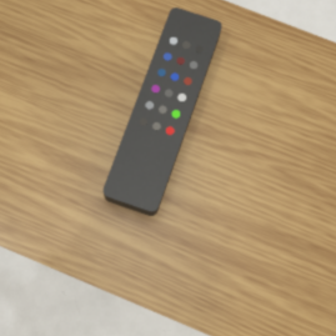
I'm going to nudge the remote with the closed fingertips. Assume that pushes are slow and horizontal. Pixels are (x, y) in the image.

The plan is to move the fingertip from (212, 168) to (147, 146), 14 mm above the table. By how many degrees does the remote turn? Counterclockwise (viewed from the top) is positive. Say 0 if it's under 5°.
-16

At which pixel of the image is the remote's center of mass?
(163, 109)
